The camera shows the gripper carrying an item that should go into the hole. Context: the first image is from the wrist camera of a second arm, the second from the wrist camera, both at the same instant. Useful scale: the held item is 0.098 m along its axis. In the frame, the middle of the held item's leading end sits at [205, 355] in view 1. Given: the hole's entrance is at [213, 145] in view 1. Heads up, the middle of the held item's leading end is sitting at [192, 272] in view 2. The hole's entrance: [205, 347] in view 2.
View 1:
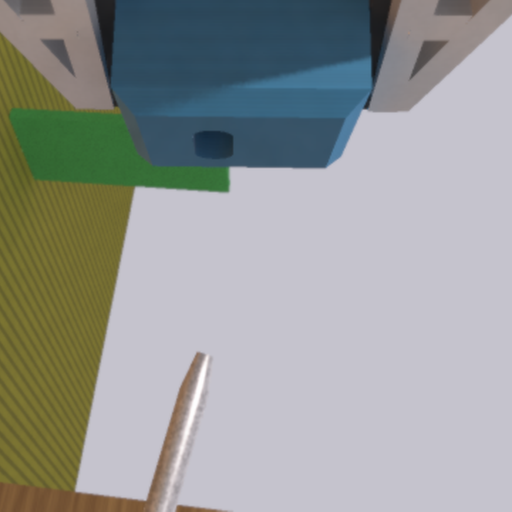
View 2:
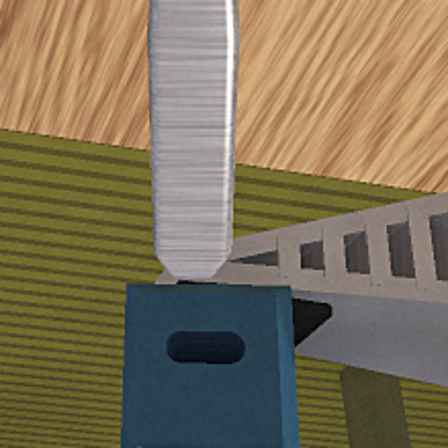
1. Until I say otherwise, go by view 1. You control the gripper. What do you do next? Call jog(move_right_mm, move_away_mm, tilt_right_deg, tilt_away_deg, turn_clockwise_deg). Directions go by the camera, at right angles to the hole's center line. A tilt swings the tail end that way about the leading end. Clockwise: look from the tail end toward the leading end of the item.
jog(0.3, -1.5, 15, 0, 0)
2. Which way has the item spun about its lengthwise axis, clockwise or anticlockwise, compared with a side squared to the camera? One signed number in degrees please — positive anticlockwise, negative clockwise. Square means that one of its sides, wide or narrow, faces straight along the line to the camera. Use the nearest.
3
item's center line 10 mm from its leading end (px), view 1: [177, 449]
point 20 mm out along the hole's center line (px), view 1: [208, 324]
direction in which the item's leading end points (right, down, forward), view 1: [0.30, -0.92, 0.25]
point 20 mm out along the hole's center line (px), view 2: [204, 286]
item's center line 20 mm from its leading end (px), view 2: [192, 150]
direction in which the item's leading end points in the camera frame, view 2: [0.06, 0.76, 0.65]
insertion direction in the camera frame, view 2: [0.09, 0.57, 0.82]
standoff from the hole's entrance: 23 mm
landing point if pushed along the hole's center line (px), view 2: [193, 344]
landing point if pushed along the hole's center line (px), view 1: [210, 149]
